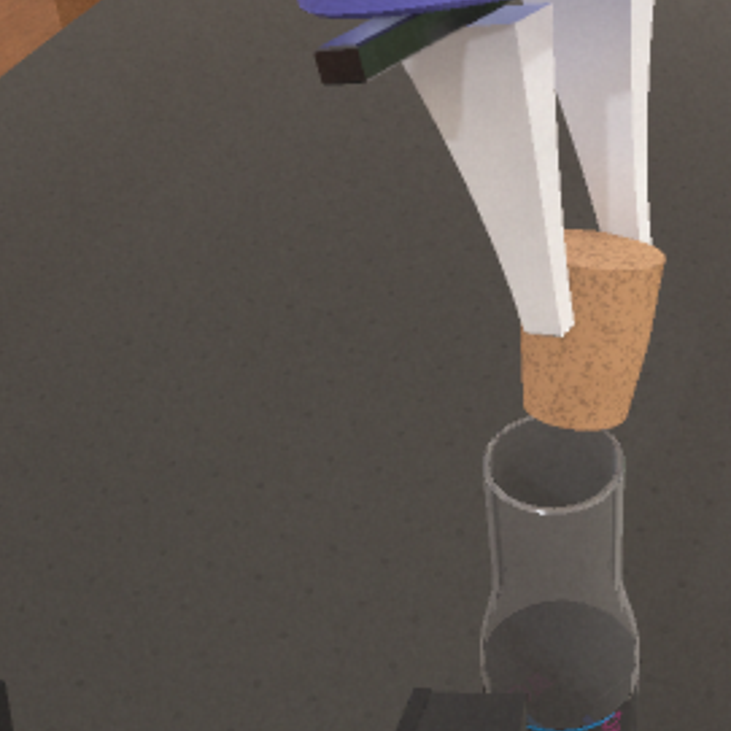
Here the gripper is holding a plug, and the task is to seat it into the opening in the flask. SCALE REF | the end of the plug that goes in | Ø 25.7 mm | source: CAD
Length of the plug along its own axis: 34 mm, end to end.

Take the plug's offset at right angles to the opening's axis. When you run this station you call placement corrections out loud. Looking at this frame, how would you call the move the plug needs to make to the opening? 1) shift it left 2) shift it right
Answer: 1
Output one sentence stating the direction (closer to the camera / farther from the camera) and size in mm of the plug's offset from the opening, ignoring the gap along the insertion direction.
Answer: The plug is 8 mm farther from the camera.
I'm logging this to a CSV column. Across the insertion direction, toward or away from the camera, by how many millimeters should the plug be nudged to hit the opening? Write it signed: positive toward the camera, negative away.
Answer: 8
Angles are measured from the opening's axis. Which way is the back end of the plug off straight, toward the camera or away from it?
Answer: Away from the camera, by 19.3°.
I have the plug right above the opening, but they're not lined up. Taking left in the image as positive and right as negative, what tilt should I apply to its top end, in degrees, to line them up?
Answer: 7.1°
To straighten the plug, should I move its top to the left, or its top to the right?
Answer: Top to the left
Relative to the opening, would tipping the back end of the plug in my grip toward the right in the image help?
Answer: No
